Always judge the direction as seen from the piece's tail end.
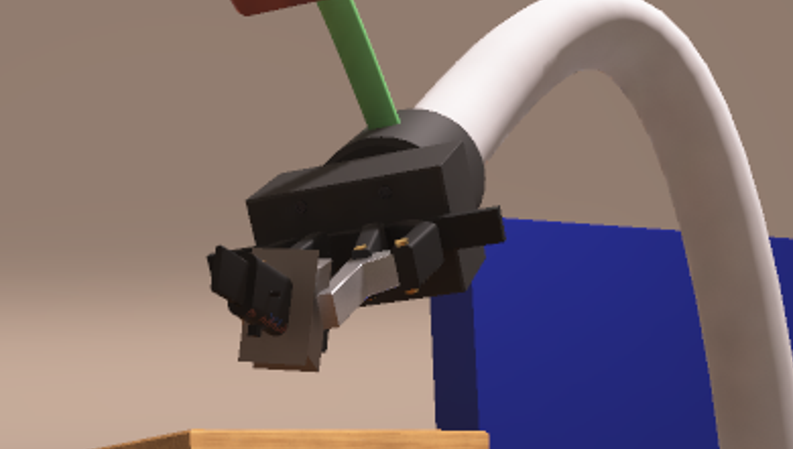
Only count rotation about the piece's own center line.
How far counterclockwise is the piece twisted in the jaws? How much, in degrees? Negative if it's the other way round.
10.5
